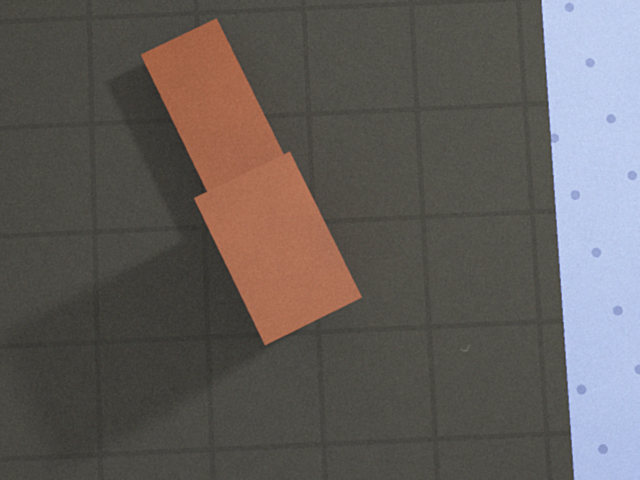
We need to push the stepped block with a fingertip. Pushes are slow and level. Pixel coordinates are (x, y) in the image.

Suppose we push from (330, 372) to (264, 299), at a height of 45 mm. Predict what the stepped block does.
It slides, and turns clockwise by about 10° (seen from above).
